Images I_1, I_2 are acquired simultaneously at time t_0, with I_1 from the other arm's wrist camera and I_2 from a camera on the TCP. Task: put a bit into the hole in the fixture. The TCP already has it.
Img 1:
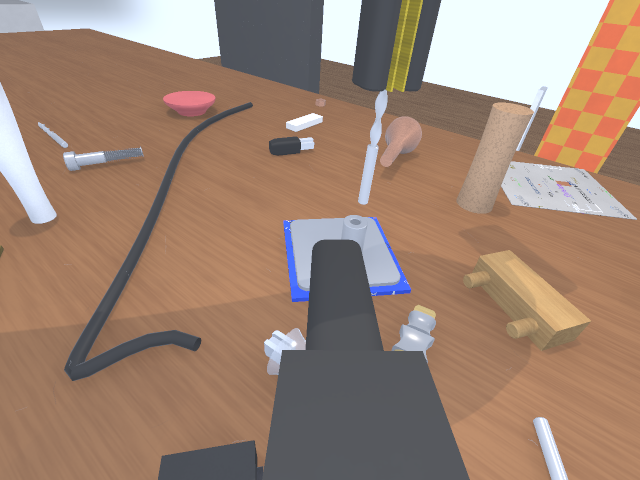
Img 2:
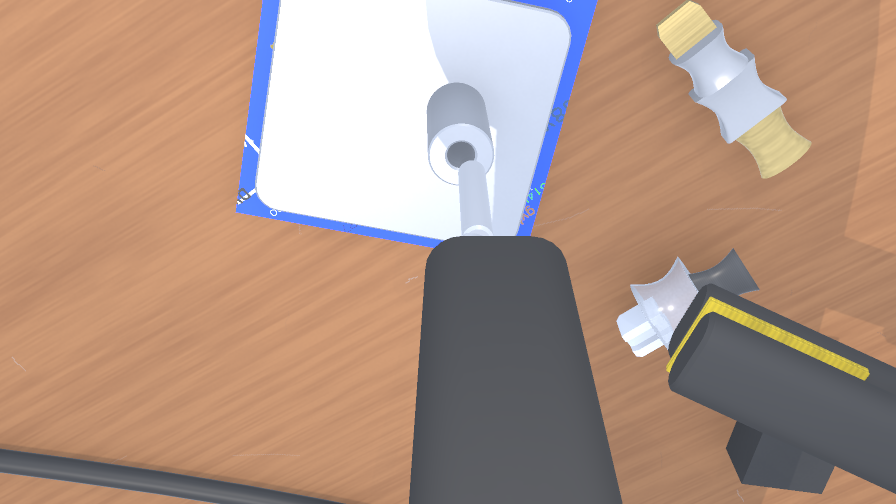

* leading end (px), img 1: (362, 202)
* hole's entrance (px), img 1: (355, 221)
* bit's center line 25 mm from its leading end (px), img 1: (370, 159)
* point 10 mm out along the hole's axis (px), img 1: (357, 206)
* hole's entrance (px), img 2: (461, 155)
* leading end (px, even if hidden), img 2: (471, 172)
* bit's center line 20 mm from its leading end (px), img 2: (475, 211)
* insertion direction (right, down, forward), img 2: [-0.03, -0.46, 0.89]
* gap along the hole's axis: 13.4 mm
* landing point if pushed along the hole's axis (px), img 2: (468, 147)
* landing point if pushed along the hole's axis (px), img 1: (359, 222)

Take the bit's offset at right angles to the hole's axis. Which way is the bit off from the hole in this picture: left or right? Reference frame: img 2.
right

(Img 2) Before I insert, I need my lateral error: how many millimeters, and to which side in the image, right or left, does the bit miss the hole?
1.8 mm, right

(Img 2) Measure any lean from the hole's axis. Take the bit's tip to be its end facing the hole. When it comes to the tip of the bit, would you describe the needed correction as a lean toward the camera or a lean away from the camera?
Toward

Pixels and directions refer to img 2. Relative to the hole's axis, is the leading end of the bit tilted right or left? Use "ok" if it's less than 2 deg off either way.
ok

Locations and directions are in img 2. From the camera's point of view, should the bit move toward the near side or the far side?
Toward the far side.

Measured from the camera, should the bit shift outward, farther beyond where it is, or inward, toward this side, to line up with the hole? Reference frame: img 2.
Outward

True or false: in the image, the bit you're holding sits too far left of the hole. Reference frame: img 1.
False

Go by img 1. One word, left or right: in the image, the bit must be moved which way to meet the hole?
left
